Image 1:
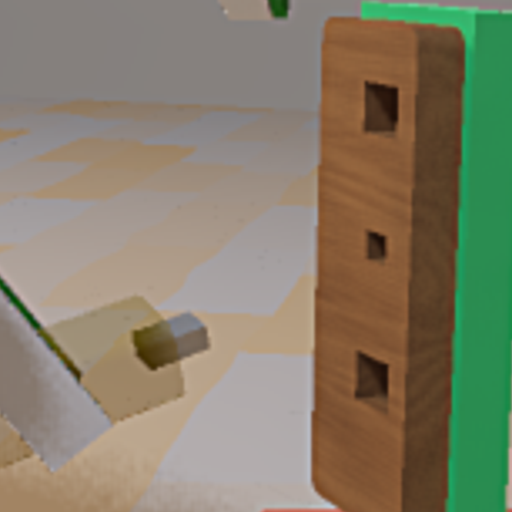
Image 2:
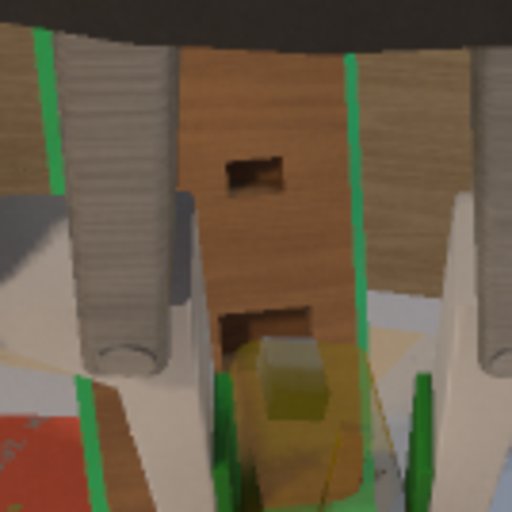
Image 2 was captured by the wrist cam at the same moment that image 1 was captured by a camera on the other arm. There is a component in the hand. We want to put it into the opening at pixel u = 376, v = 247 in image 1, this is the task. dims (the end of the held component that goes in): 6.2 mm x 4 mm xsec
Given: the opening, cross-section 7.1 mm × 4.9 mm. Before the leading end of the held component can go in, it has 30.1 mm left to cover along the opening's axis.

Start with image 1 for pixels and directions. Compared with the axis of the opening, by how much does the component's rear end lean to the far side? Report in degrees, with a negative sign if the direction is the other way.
+2

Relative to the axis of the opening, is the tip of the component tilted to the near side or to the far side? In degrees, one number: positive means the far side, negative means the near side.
-2

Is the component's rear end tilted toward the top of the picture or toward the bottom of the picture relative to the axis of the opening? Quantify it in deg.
Down, 16°

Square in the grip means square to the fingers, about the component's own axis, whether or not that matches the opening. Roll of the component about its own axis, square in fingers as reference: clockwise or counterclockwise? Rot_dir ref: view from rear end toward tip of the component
Clockwise

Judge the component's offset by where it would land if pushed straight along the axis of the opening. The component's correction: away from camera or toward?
Toward the camera.

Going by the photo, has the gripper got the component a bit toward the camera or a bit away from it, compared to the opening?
A bit away from the camera, 2 mm.

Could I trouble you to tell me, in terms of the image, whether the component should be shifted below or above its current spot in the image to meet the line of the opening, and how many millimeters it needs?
Above, 11 mm

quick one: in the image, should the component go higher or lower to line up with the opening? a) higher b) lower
a
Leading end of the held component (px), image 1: (200, 329)
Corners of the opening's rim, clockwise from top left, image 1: (367, 229), (386, 236), (385, 266), (366, 259)
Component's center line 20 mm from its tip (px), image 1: (79, 375)
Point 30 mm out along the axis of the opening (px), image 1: (202, 256)
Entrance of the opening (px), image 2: (255, 177)
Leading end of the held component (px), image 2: (285, 351)
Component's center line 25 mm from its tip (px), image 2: (321, 500)
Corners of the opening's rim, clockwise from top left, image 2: (225, 161), (282, 156), (284, 193), (228, 198)
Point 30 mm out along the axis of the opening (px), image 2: (279, 256)
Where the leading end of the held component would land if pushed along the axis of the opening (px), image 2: (261, 262)
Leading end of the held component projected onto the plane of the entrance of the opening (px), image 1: (373, 317)

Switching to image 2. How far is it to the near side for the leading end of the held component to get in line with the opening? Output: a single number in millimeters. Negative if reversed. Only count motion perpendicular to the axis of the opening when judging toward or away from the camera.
+11

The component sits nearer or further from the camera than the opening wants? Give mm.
Further, 11 mm.
